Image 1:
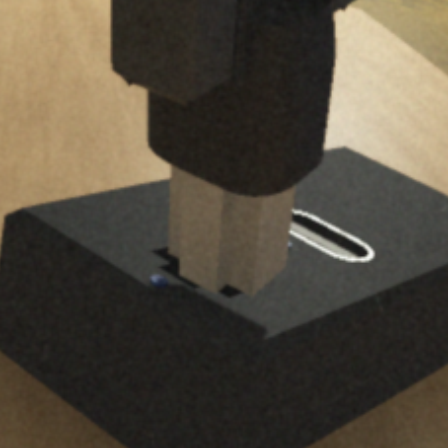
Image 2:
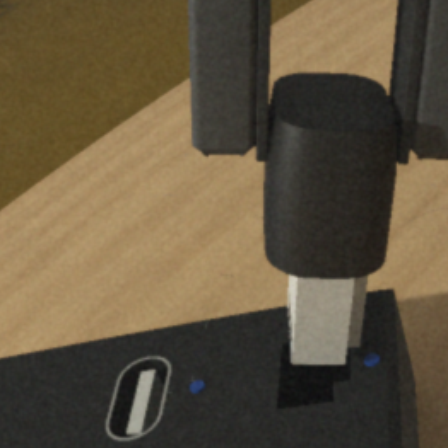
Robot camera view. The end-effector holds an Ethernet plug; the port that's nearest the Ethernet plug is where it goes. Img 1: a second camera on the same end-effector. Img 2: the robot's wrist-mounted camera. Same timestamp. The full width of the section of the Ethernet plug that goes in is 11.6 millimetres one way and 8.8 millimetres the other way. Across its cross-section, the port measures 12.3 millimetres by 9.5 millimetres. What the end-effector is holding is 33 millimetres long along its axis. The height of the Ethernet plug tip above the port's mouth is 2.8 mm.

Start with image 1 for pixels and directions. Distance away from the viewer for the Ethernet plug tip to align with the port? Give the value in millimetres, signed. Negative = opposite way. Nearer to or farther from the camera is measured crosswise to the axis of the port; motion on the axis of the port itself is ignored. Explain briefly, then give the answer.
Image 1: tip at x=226, y=261, port at x=208, y=267
Image 2: tip at x=315, y=335, port at x=306, y=371
Let g be the gap along the axis, d the offset away from image 1's camera, and s the offset to the right in image 1
s ≈ 1.8 mm
In image 1 it looks 1.2 mm out along the axis: 0.91 g + 0.42 d = 1.2
In image 2 it looks 2.6 mm across the axis (right is positive): -0.95 d - 0.32 s = 2.6
Solving: g = 2.9 mm, d = -3.3 mm
So: 3.3
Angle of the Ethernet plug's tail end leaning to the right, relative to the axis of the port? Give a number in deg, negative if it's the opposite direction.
-8
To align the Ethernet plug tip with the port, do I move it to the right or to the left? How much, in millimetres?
1.8 mm left
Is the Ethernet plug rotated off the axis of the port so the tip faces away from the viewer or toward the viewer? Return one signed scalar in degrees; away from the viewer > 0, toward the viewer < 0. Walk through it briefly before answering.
If it were straight, the Ethernet plug would be seen about 66° from end-on
It's seen about 50° from end-on
Its tail end leans 66 - 50 = 16° toward the viewer, so its tip points away from the viewer
So: 16
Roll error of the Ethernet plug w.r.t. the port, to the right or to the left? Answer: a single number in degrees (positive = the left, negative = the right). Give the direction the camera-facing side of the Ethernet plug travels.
-6
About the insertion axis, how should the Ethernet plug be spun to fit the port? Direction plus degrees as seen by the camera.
CW 6°
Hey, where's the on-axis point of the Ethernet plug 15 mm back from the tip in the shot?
x=235, y=149
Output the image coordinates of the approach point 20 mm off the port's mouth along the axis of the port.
x=248, y=106
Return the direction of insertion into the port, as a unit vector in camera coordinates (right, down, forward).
[-0.19, 0.85, 0.49]
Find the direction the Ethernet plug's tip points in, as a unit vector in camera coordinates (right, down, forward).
[0.00, 0.72, 0.69]
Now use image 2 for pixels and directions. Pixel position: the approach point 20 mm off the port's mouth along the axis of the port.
x=263, y=249
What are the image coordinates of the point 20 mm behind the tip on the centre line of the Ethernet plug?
x=325, y=203
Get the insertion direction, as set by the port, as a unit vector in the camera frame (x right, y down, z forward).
[0.30, 0.68, 0.66]
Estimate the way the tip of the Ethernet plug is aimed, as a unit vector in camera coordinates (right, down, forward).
[0.00, 0.72, 0.69]
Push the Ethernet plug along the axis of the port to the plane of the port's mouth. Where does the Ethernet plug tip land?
x=320, y=351
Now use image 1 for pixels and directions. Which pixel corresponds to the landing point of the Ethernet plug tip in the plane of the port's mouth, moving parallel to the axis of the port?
x=220, y=283
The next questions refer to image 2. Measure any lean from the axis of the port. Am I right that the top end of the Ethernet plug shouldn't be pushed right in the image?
Yes
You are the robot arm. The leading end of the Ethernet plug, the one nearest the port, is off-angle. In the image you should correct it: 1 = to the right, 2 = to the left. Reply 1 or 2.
1
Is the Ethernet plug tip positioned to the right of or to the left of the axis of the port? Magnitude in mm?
2.5 mm right
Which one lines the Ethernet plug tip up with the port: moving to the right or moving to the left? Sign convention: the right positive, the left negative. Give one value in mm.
-2.5
